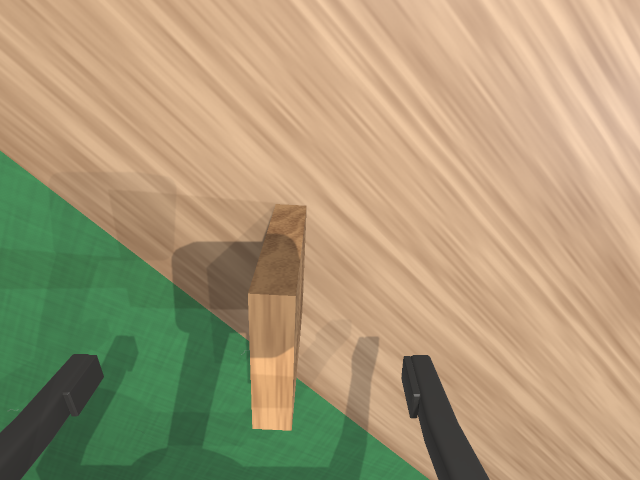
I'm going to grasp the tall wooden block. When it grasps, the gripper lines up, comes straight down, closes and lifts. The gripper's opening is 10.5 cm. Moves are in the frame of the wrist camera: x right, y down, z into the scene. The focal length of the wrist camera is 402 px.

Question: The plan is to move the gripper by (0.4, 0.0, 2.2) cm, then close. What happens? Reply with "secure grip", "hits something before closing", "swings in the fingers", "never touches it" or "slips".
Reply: secure grip
